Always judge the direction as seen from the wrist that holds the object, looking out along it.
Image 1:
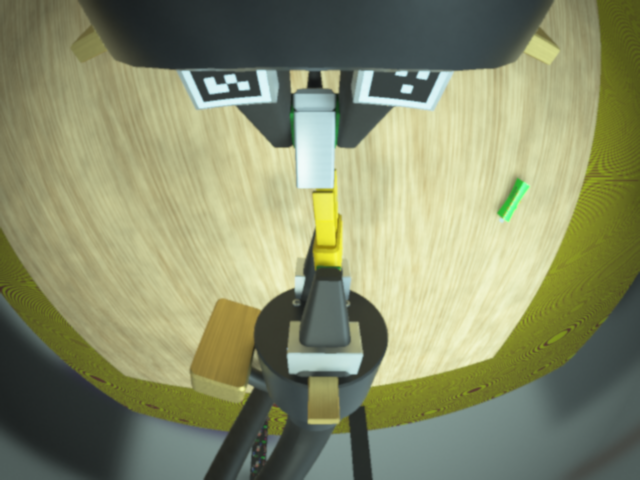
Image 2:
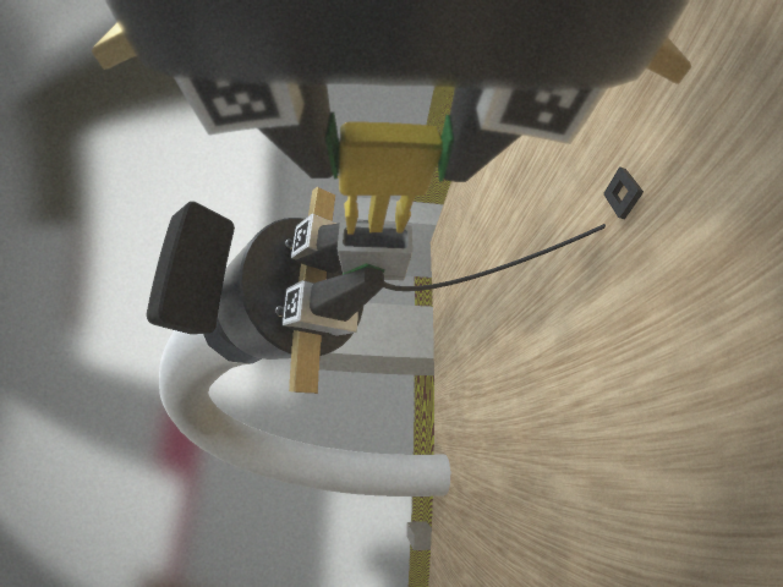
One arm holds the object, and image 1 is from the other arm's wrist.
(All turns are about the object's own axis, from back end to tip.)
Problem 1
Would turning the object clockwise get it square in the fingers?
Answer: yes
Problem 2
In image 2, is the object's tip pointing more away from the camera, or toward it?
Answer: away
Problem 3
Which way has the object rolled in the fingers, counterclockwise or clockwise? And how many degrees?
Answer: 8° counterclockwise
